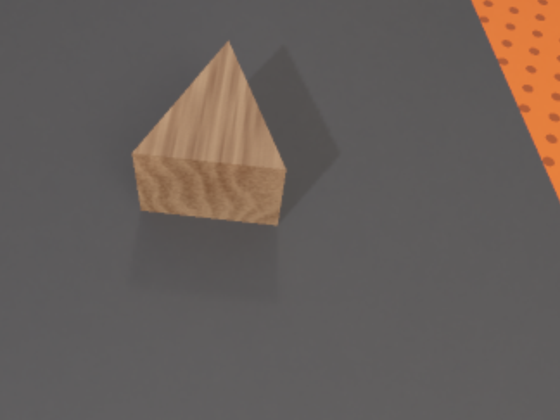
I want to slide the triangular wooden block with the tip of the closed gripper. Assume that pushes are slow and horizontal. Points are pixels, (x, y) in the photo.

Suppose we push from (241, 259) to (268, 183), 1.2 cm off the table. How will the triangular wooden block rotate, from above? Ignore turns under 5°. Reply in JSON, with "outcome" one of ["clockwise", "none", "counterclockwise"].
{"outcome": "counterclockwise"}
